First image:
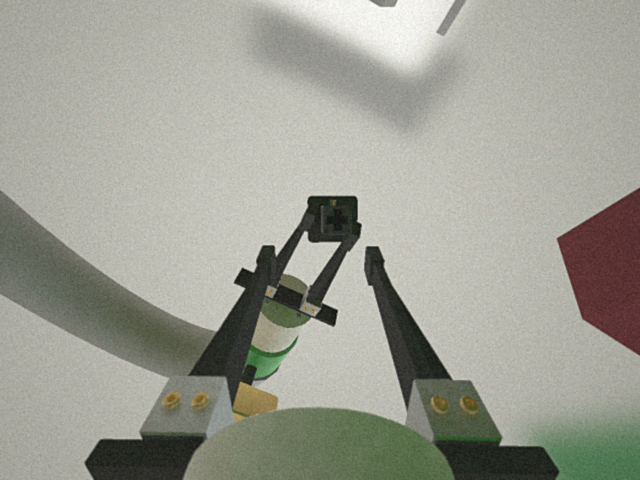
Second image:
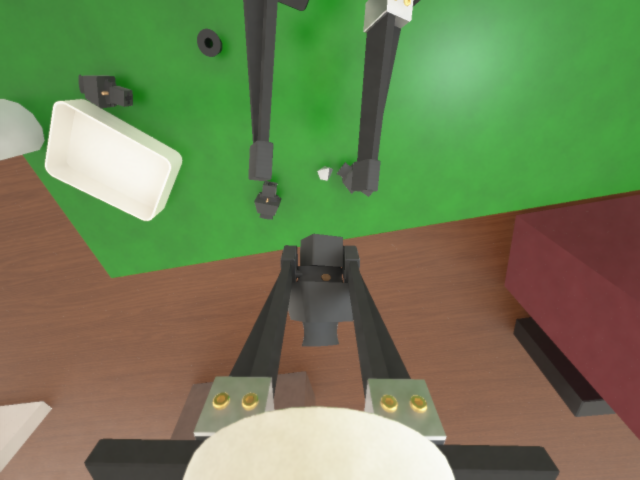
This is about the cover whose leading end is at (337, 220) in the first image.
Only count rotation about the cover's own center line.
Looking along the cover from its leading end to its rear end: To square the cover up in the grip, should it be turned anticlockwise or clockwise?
Clockwise
